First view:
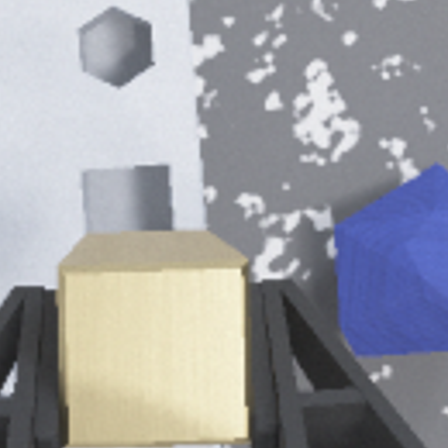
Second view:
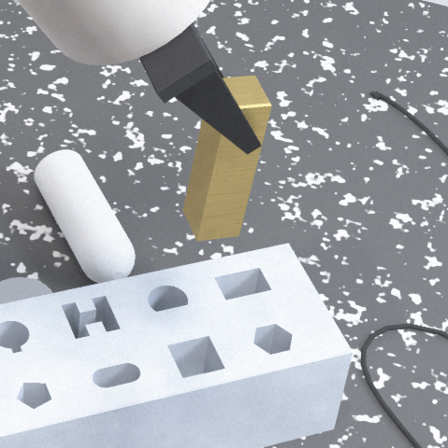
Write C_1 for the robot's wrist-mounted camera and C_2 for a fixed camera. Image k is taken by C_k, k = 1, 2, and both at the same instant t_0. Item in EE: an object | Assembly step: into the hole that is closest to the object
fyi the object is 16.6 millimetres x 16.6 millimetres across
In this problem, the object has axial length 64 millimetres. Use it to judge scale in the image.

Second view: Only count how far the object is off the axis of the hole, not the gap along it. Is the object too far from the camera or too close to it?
Too close to the camera, by 4.9 mm.
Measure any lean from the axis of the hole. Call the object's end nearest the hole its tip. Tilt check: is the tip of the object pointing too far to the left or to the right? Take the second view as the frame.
left
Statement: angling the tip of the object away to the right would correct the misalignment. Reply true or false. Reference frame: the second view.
true
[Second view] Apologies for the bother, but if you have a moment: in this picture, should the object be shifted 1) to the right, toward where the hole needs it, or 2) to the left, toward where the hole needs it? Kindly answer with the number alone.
1
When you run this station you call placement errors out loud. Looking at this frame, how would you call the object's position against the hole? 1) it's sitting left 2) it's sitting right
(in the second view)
1
